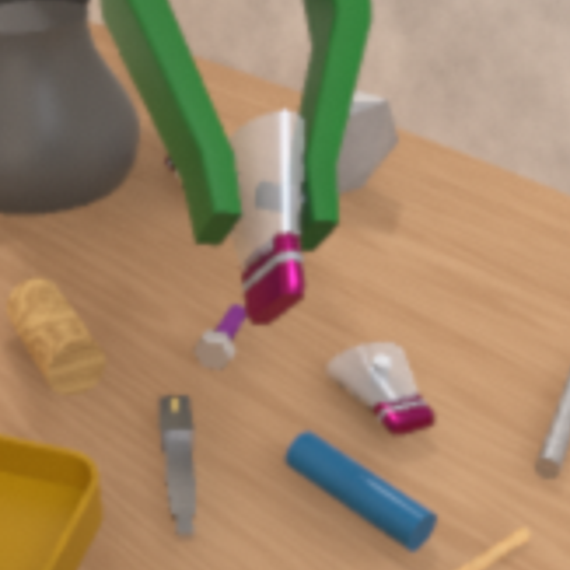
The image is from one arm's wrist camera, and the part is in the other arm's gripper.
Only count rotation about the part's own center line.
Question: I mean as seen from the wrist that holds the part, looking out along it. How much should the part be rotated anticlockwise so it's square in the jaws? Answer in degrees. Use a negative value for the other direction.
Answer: -8
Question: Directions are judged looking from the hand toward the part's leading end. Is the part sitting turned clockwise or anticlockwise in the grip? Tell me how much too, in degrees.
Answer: 8 degrees anticlockwise
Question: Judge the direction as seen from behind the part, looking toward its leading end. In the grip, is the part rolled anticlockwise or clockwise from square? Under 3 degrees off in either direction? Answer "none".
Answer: anticlockwise
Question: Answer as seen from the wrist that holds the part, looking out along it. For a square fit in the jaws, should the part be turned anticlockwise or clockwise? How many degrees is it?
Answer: 8 degrees clockwise
